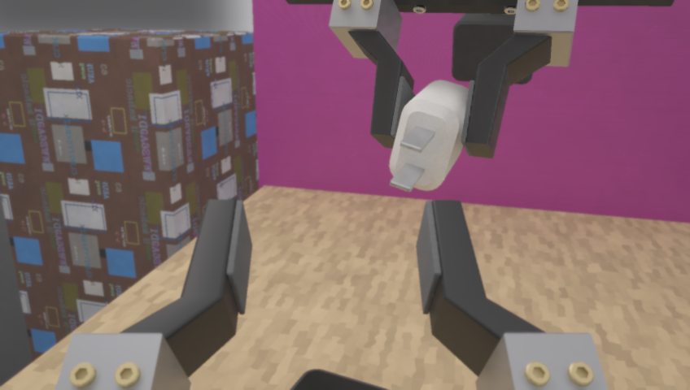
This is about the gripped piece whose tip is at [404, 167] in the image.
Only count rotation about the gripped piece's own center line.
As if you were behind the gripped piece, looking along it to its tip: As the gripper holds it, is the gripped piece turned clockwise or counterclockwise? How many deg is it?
Counterclockwise, 13.2°

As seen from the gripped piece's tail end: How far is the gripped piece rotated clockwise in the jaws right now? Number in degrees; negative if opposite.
-13.2

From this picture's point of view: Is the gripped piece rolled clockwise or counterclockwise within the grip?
Clockwise
